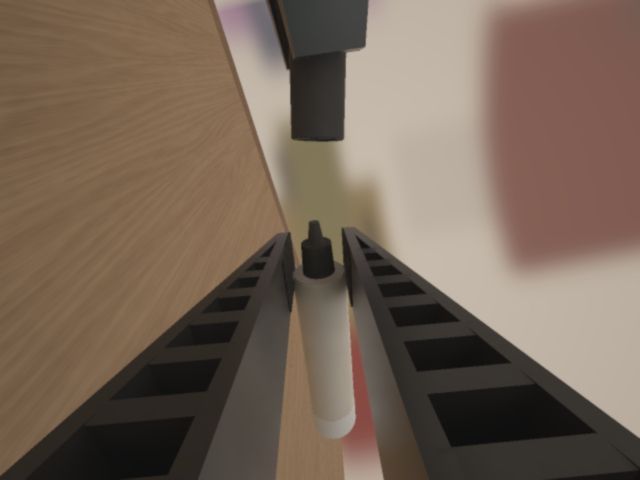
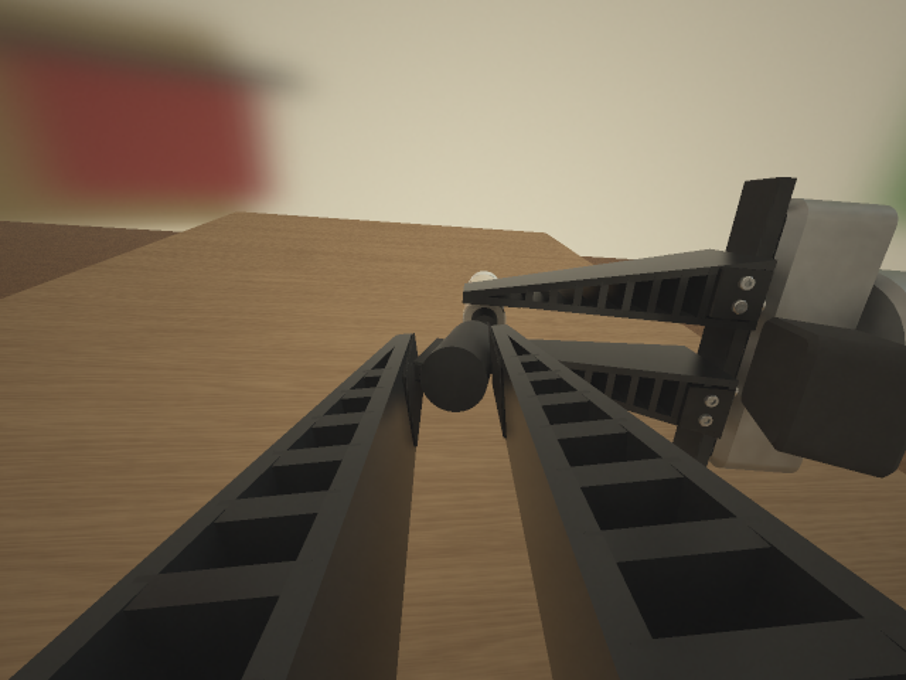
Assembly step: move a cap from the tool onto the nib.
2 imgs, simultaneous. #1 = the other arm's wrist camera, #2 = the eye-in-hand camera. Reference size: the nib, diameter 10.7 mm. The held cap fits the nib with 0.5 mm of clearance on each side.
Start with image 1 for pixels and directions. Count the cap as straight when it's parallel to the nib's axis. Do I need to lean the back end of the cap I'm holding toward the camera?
Yes.
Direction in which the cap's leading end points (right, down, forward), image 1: [-0.01, 0.96, 0.27]
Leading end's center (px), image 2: [473, 344]
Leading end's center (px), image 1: [317, 139]
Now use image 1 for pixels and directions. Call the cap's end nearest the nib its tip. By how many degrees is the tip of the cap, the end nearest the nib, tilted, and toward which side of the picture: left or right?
5° to the left
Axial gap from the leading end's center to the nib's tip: 23 mm
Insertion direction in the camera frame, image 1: [0.08, 0.92, 0.38]
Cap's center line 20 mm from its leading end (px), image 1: [317, 60]
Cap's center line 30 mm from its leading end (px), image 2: [455, 375]
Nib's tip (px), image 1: [313, 221]
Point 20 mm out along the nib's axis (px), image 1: [306, 153]
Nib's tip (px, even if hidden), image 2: [484, 333]
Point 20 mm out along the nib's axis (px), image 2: [484, 352]
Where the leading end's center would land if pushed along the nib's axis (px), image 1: [324, 217]
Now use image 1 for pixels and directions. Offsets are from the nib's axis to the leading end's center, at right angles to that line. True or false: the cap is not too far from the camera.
False
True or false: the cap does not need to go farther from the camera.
True
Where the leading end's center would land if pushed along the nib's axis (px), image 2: [474, 323]
